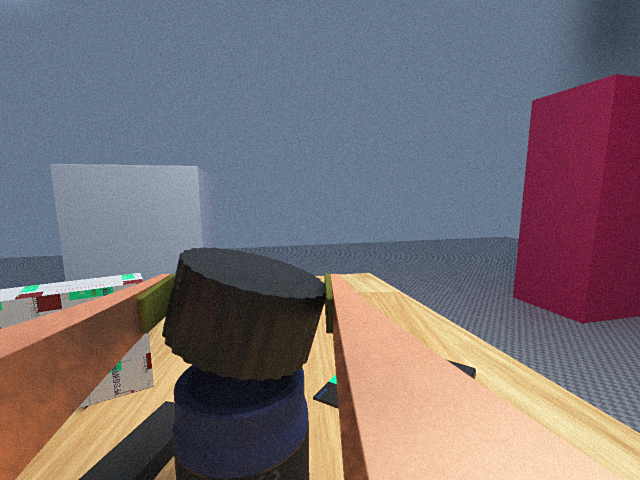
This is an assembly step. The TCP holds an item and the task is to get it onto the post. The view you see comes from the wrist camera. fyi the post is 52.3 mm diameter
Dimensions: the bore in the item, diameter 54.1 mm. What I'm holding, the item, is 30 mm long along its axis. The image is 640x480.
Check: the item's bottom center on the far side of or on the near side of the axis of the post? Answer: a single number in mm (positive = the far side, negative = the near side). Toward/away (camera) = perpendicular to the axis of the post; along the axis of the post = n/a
+0.9
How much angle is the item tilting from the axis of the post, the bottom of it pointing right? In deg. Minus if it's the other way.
-16
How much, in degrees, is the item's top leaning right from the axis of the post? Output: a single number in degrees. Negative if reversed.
+16
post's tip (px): (241, 374)
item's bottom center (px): (239, 337)
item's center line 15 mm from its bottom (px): (248, 303)
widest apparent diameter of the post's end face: 126 px
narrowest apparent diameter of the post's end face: 66 px
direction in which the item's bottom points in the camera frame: [-0.27, 0.95, 0.13]
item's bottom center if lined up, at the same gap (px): (239, 338)
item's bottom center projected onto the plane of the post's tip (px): (241, 373)
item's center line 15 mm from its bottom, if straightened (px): (238, 302)
